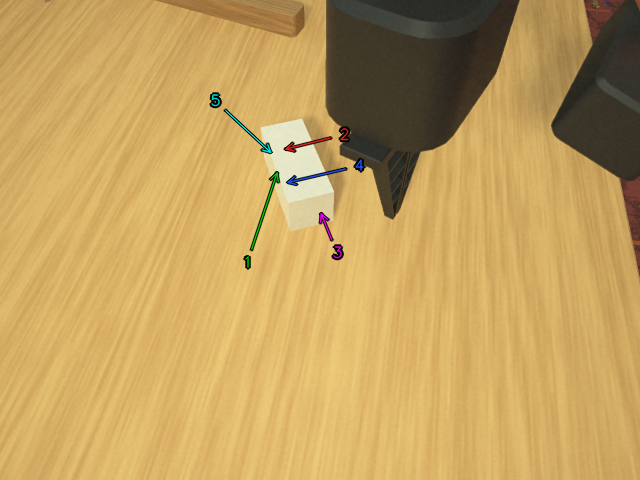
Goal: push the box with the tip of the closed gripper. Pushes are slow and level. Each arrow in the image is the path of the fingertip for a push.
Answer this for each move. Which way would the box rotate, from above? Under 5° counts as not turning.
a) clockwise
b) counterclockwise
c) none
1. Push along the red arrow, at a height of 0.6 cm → b
